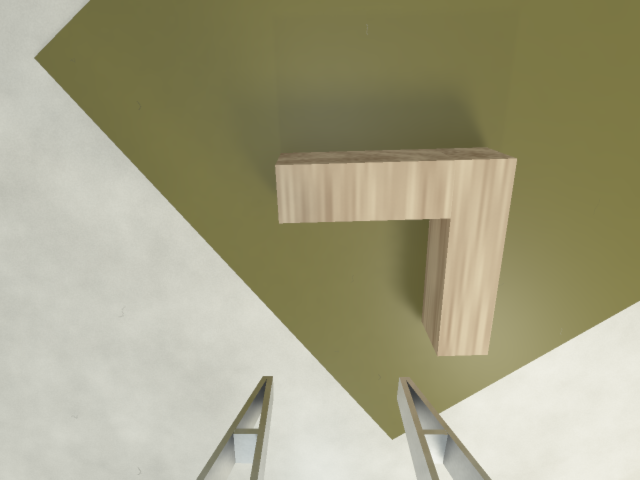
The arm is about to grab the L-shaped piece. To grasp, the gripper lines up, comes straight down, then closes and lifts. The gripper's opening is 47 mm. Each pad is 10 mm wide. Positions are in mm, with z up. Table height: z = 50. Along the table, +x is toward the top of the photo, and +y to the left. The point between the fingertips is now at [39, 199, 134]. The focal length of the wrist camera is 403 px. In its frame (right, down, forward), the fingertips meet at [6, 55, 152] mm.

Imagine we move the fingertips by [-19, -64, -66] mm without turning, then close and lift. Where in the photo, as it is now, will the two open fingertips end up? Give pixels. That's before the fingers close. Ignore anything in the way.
[404, 328] and [489, 329]

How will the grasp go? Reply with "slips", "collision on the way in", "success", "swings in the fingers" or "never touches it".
success

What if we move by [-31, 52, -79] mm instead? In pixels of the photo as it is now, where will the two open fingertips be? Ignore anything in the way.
[199, 334] and [279, 335]

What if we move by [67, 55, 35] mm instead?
[9, 263] and [212, 266]

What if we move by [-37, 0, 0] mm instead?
[277, 460] and [391, 460]

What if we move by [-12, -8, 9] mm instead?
[295, 431] and [423, 431]
